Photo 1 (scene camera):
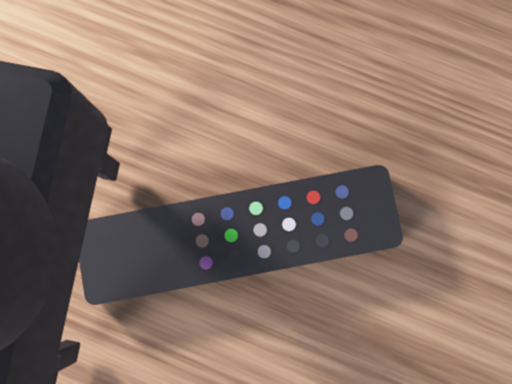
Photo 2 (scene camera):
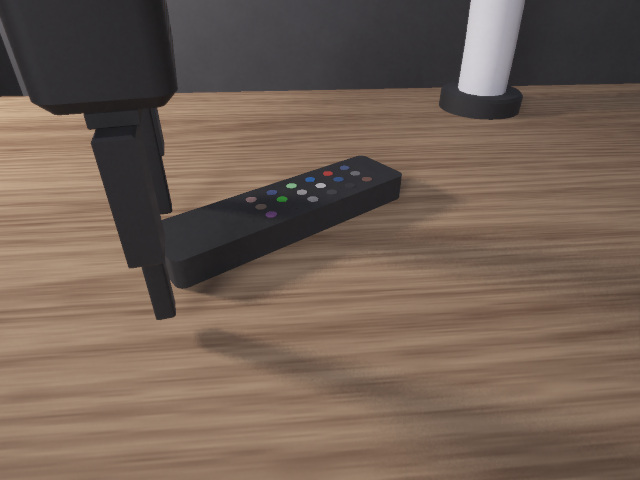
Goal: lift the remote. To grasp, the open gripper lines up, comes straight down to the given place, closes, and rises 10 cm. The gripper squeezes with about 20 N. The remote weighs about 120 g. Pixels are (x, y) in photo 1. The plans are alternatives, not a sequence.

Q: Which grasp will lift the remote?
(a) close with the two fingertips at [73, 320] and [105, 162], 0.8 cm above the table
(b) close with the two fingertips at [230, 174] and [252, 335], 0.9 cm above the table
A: (b)

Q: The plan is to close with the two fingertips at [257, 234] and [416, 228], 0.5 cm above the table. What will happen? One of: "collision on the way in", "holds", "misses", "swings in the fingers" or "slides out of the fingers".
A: collision on the way in

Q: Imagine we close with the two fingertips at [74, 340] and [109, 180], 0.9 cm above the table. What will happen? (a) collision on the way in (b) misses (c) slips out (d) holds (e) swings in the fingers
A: c

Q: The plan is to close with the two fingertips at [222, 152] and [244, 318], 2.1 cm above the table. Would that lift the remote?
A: No.

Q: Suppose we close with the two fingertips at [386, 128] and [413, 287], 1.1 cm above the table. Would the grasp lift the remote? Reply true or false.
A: false

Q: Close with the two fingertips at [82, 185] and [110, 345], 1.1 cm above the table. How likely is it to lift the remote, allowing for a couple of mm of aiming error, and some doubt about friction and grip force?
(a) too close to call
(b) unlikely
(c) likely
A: c

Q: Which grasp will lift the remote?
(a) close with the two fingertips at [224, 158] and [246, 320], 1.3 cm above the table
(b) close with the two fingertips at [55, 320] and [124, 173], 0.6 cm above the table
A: (a)

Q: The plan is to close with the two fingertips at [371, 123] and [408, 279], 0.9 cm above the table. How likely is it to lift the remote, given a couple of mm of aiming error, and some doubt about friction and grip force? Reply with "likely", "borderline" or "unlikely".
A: borderline
